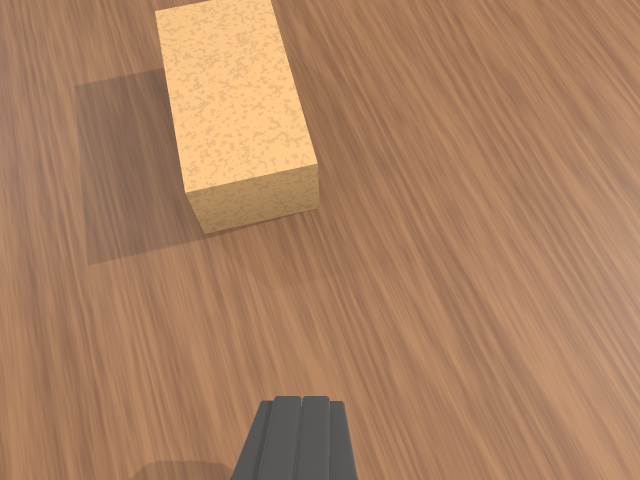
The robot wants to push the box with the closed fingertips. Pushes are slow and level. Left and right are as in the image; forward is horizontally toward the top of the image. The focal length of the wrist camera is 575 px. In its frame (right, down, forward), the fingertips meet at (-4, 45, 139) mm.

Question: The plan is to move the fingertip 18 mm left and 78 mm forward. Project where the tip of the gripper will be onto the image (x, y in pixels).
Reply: (246, 153)

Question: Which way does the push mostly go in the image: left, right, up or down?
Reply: up

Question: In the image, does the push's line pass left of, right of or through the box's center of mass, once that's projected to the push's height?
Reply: Through it

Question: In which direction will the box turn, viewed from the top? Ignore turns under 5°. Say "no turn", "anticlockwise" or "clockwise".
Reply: no turn

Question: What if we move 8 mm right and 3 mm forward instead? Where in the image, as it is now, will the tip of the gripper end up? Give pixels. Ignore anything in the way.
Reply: (335, 409)
